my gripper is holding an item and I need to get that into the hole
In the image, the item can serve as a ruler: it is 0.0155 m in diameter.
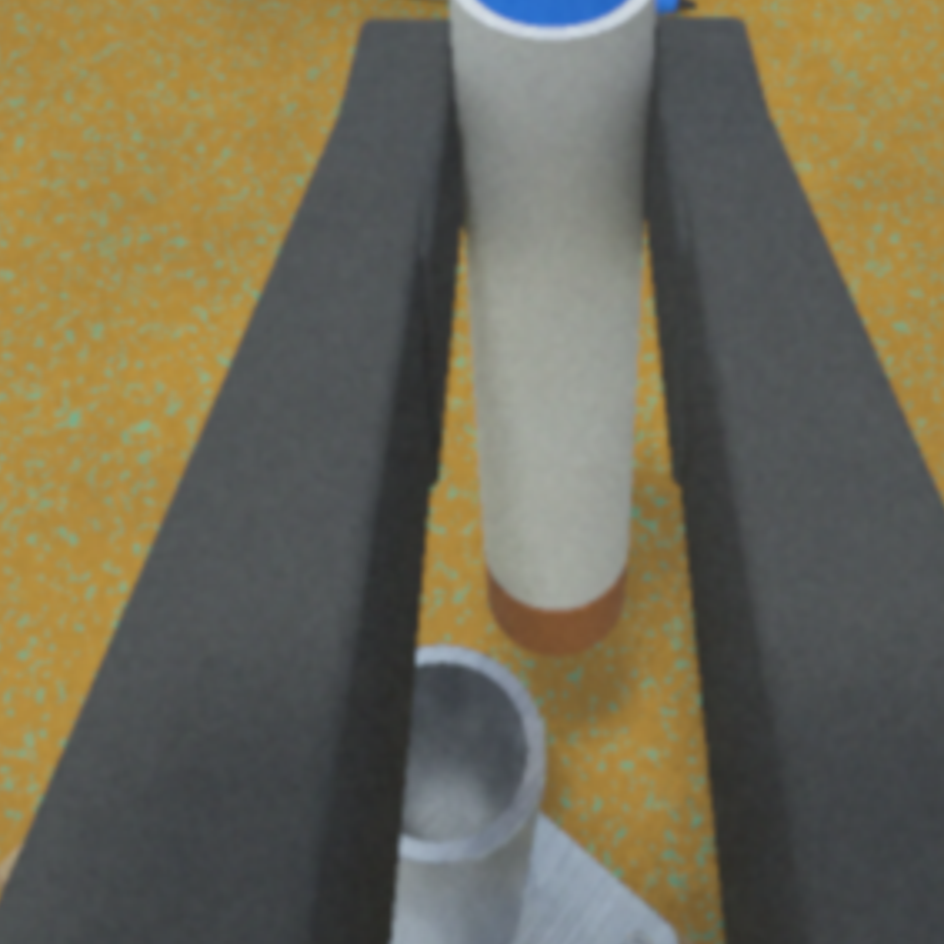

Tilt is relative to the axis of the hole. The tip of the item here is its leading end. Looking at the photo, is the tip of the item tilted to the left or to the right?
To the right.
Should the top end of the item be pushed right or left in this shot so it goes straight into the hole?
Right.
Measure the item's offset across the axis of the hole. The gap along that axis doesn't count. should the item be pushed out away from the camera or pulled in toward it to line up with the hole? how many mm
pulled in toward the camera, 10.4 mm
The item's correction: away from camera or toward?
Toward the camera.
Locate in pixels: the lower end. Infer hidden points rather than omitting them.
[556, 592]
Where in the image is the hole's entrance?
[440, 748]
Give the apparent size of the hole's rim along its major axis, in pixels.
182
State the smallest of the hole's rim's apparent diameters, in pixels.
175
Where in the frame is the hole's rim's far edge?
[452, 661]
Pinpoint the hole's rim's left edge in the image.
[353, 736]
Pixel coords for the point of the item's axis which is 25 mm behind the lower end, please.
[555, 467]
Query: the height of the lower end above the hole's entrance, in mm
18.4
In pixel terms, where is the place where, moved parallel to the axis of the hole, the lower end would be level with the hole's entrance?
[544, 670]
